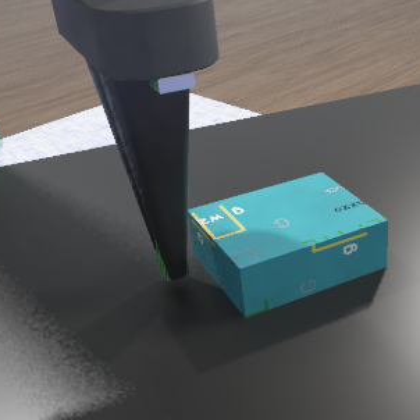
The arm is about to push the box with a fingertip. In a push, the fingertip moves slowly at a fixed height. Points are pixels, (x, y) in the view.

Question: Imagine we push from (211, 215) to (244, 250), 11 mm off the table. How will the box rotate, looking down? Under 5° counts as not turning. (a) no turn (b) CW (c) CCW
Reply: c
